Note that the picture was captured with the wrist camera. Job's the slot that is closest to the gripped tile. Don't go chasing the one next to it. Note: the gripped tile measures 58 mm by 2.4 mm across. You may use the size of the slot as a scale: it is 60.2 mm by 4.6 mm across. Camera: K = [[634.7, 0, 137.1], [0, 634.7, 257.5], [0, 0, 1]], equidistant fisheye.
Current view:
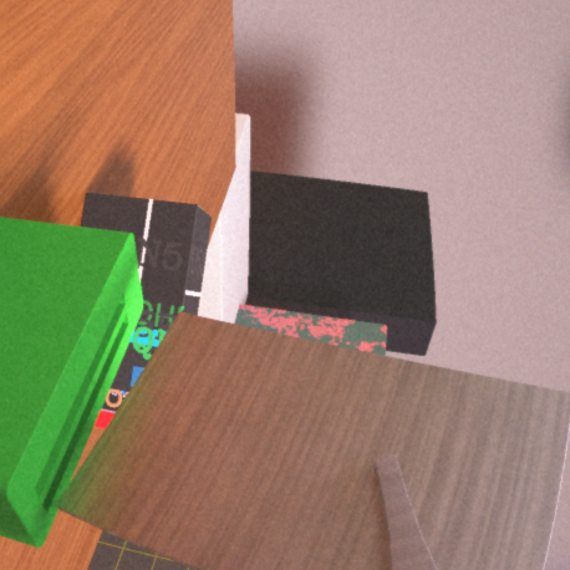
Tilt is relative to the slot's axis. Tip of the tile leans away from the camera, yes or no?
Yes

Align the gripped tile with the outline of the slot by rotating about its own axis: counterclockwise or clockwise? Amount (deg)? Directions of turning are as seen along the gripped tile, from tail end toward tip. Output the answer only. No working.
Clockwise, 4°

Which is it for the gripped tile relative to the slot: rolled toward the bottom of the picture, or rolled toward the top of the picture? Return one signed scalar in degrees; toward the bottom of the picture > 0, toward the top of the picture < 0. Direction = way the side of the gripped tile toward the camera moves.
4

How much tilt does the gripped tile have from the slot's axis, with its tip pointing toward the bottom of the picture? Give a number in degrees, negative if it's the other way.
-6

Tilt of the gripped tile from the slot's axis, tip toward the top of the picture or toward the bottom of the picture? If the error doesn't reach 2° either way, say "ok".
Up
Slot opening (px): (85, 386)
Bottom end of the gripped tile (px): (123, 404)
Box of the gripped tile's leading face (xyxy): [54, 311, 181, 509]
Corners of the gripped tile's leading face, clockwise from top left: (179, 311), (181, 317), (59, 509), (54, 504)
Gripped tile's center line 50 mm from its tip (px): (329, 466)
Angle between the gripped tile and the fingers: 60°
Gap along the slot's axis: 10.7 mm
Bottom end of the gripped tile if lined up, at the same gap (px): (127, 395)
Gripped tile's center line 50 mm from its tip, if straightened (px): (339, 443)
